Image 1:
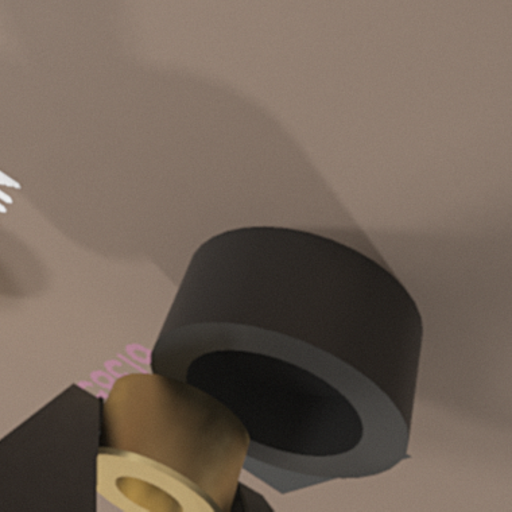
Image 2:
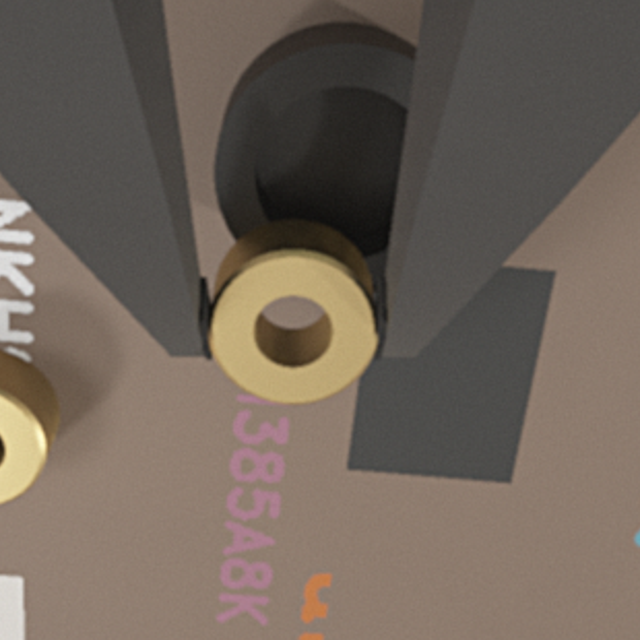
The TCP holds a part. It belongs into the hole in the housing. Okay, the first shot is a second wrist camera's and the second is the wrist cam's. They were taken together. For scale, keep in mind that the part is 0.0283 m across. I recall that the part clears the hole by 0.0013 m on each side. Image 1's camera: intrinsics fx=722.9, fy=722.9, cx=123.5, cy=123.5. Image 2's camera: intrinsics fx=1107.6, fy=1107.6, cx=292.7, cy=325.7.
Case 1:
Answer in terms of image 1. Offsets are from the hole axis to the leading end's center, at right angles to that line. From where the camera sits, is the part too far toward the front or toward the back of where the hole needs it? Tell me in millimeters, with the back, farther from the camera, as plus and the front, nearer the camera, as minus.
+18 mm
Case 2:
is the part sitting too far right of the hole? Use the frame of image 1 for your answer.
no
